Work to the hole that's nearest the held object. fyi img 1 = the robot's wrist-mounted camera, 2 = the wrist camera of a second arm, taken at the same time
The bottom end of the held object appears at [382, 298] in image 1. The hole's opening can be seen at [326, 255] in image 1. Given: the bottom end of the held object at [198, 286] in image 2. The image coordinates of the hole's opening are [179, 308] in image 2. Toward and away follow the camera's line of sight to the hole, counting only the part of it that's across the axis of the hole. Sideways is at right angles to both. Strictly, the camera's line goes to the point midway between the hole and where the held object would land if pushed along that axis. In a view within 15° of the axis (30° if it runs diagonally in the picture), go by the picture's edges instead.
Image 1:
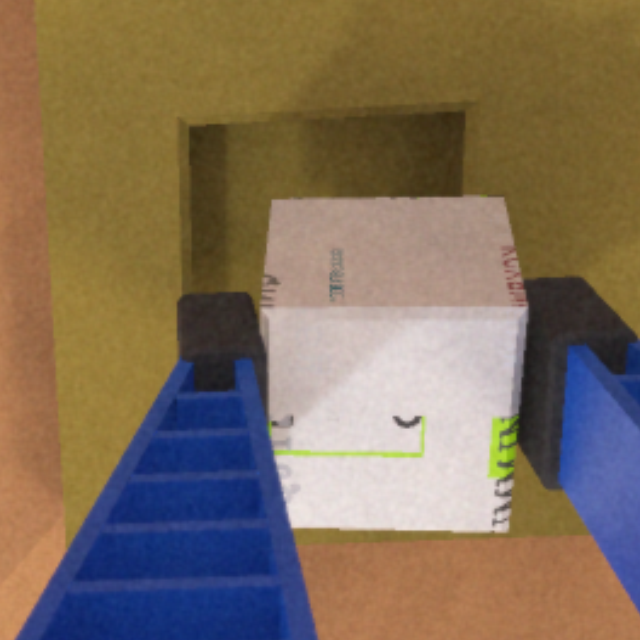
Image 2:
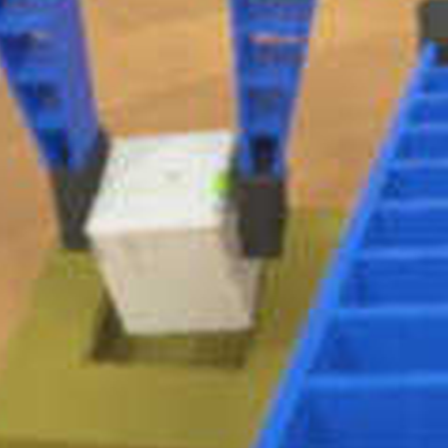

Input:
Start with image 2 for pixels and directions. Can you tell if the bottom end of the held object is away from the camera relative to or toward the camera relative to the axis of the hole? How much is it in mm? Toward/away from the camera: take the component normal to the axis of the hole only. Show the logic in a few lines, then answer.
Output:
Image 2: leading end at [198, 286], hole at [179, 308]
Image 1: leading end at [382, 298], hole at [326, 255]
Let g be the gap along the axis, d the offset away from image 2's camera, and s the offset to the right in image 2
s ≈ 4.7 mm
In image 2 it looks 4.1 mm out along the axis: 0.75 g + 0.66 d - 0.01 s = 4.1
In image 1 it looks 7.4 mm out along the axis: 0.28 g - 0.95 d + 0.16 s = 7.4
Solving: g = 9.3 mm, d = -4.3 mm
Final answer: Toward, 4.3 mm
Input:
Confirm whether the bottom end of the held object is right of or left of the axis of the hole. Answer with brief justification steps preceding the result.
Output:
Leading end at [198, 286], hole at [179, 308]
Gap along the axis ≈ 9.3 mm
Pushed straight in, it lands at [202, 318]
Its miss has a component of 21.5 px right
Scale that way ≈ 4.62 px/mm
Offset = 21.5 / 4.62 = 4.7 mm
Final answer: Right
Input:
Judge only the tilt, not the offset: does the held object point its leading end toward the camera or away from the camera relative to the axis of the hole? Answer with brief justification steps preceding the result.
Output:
Leading end at [198, 286]
30 mm back along its center line: [164, 183]
If it were straight, that would be at [186, 170]
The difference has a component of 9.0 px toward the camera
At about 2.96 px/mm, that's 9.0 / 2.96 = 3.0 mm
Its tail end leans asin(3.0 / 30) = 6° that way, so its leading end points away from the camera
Final answer: Away
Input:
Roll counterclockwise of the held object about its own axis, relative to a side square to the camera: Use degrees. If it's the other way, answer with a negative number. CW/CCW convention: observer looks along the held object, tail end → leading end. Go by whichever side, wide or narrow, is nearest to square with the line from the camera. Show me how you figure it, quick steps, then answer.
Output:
Across its leading end, its midline runs from [144, 288] to [254, 283]
Square to the camera, that would run from [144, 304] to [252, 267]
So it's rolled about 22° clockwise
Final answer: -22
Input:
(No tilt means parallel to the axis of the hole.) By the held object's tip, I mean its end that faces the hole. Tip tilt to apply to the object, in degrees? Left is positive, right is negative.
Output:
+9°
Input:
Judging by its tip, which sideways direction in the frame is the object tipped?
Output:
Right
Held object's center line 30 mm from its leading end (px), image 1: [387, 418]
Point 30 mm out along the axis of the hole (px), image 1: [358, 328]
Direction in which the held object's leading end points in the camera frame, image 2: [0.19, 0.73, 0.65]
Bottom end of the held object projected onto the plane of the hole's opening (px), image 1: [371, 277]
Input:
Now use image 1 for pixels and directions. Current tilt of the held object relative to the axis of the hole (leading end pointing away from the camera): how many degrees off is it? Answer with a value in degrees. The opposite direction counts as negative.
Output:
-4
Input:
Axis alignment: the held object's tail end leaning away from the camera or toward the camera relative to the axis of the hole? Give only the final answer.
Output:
Away
